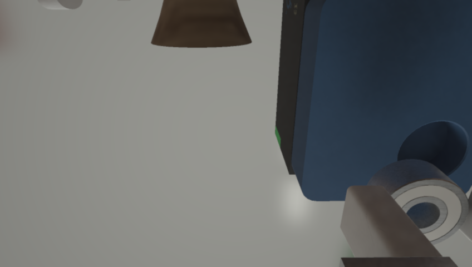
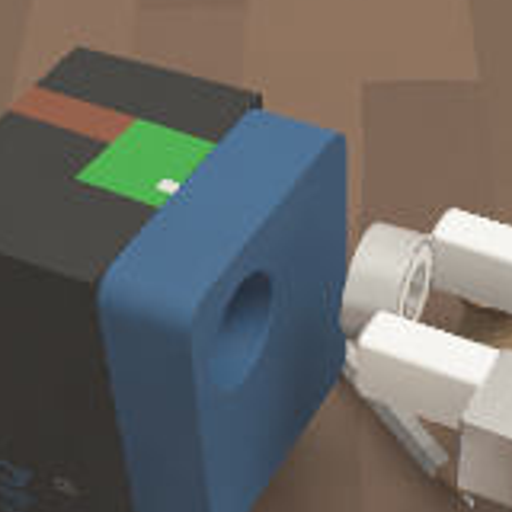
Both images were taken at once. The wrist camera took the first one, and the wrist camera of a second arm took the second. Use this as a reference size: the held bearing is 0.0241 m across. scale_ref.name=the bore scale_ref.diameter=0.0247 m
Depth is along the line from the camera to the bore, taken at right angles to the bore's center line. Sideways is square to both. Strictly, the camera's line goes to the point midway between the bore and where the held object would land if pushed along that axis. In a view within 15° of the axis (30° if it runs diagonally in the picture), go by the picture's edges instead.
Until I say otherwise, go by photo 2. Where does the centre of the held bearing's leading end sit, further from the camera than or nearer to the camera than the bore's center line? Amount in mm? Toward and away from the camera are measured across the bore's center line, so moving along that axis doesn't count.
further, 9.1 mm
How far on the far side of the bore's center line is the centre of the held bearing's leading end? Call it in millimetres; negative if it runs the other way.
9.1
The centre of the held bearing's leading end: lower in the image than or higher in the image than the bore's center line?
higher
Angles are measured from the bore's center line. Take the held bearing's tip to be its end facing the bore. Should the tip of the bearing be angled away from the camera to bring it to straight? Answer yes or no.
yes
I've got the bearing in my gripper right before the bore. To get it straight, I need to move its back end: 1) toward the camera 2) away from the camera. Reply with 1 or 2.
1
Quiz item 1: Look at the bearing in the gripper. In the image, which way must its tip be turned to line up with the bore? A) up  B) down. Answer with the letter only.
A
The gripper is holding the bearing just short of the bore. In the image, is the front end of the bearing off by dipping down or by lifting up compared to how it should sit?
down
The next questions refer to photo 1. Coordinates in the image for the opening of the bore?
(432, 153)
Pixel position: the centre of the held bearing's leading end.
(403, 193)
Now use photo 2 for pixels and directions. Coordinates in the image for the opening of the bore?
(243, 331)
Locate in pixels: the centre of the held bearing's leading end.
(363, 280)
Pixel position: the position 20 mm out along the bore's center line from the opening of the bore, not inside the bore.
(334, 362)
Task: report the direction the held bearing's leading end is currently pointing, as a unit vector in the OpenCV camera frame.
[-0.93, -0.30, 0.22]
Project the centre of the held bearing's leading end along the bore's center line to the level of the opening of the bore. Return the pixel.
(287, 255)
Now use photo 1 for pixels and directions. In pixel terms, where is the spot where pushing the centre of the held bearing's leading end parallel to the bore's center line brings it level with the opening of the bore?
(378, 165)
